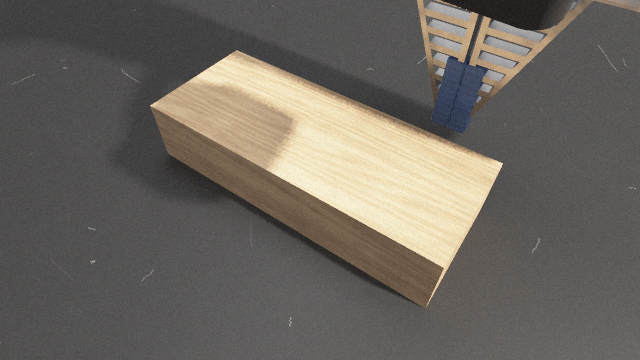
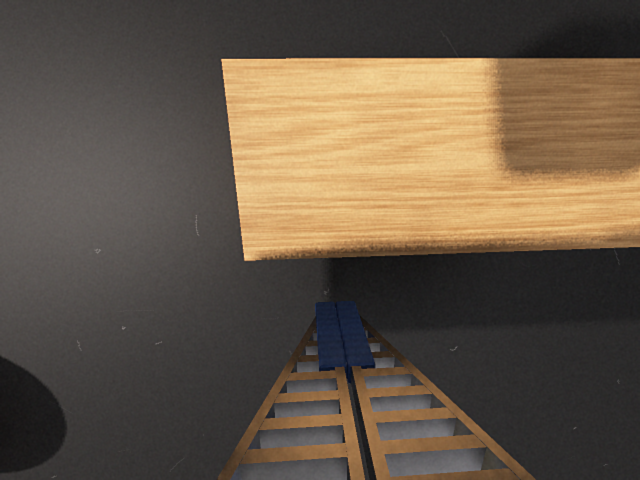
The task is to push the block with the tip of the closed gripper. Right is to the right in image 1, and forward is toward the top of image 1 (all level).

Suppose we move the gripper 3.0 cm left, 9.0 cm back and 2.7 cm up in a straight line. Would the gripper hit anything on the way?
Yes
